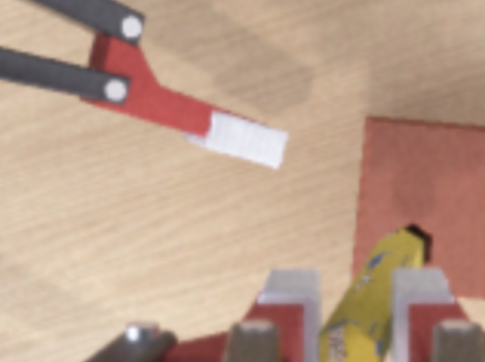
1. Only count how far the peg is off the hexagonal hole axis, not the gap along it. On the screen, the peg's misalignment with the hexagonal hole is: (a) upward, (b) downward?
(a) upward
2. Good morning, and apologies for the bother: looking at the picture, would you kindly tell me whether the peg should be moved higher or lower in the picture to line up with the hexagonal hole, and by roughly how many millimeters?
Lower, by 2 mm
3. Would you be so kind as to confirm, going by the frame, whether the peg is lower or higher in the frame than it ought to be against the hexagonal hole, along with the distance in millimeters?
Higher, 2 mm
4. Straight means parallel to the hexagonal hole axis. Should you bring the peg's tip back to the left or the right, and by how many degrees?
The left, 9°
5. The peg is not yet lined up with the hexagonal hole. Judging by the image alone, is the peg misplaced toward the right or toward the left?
Toward the left
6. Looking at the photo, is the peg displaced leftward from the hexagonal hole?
Yes
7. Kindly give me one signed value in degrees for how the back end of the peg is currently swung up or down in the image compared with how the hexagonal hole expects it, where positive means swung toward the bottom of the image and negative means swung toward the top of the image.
+5°
